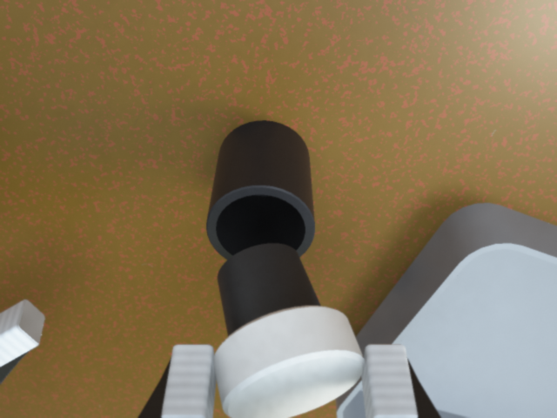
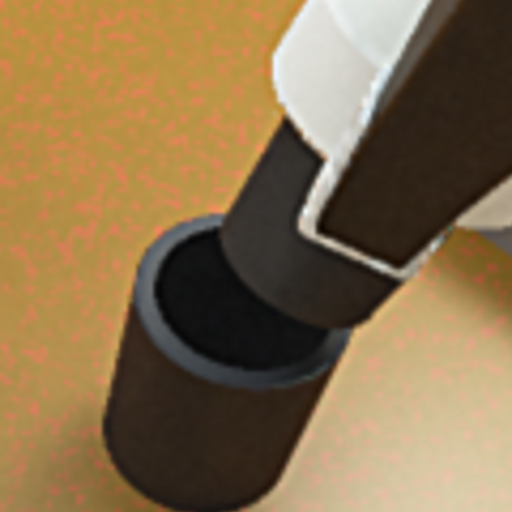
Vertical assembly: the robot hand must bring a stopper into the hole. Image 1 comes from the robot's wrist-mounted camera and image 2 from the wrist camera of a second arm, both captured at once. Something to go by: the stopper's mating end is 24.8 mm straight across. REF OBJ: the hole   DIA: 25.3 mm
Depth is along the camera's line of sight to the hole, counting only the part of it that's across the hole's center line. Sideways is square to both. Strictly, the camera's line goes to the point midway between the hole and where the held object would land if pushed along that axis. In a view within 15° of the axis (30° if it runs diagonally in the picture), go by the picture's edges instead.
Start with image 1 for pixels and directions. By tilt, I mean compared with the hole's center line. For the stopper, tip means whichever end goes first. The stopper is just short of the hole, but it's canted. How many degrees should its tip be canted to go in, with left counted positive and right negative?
-17°
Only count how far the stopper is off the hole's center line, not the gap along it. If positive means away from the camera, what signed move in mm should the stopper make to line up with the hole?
-5 mm
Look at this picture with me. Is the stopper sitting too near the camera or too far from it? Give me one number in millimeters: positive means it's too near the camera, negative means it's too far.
-5 mm
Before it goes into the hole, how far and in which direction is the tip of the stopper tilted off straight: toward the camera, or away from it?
12° toward the camera
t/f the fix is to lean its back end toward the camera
true
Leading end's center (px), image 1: x=258, y=269
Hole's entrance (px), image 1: x=260, y=230
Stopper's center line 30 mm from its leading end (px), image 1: x=290, y=372
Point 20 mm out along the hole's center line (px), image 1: x=258, y=281
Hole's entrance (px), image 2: x=244, y=295
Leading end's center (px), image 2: x=299, y=264
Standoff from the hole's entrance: 10 mm
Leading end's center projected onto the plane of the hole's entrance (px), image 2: x=280, y=310
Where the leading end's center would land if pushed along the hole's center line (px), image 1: x=260, y=245
